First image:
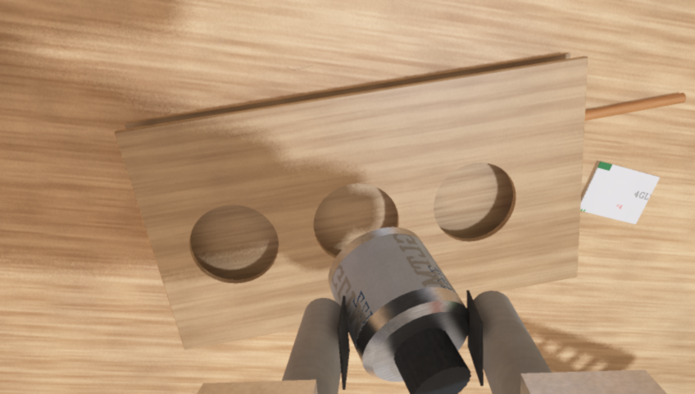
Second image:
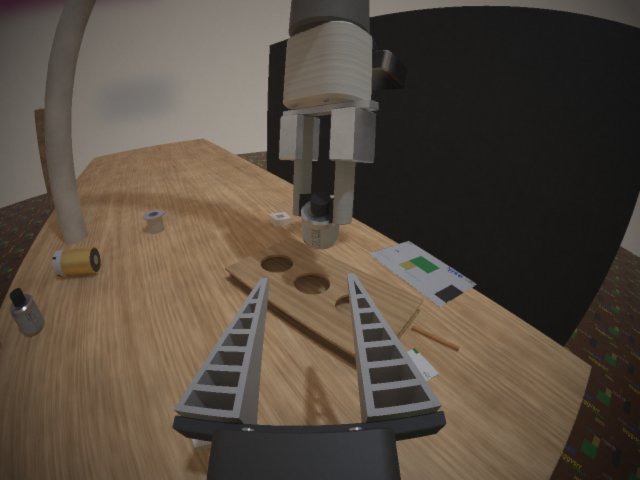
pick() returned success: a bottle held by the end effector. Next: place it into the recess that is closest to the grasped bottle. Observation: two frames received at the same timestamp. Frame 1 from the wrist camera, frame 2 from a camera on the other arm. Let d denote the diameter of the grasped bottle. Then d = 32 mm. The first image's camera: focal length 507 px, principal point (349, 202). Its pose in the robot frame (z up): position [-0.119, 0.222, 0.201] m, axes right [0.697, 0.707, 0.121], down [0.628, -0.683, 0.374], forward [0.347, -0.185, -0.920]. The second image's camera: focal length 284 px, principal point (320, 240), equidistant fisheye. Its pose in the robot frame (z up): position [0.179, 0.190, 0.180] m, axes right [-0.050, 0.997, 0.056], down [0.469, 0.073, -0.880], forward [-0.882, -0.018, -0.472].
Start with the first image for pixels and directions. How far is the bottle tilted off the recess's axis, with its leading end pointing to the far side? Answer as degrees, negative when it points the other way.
-19

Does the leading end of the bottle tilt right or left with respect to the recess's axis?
left

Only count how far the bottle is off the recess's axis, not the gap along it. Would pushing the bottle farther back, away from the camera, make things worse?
No
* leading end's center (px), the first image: (374, 262)
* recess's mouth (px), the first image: (356, 224)
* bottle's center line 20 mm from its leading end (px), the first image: (400, 310)
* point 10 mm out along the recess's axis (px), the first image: (360, 234)
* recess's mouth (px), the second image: (312, 283)
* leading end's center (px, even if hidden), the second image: (320, 237)
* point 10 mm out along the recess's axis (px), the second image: (312, 274)
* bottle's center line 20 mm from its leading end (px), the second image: (320, 221)
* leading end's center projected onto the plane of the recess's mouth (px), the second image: (317, 279)
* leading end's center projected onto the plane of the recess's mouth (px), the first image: (355, 205)

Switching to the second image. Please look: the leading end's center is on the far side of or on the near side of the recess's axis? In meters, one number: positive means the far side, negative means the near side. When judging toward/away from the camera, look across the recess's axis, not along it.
0.0060

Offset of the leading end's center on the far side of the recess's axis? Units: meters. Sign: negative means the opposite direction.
0.0060

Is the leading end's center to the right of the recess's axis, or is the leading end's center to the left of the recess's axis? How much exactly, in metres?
0.0053 m right

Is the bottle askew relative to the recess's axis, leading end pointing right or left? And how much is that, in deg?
2° right

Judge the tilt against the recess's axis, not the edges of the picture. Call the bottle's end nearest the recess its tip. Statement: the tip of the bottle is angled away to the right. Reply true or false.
true
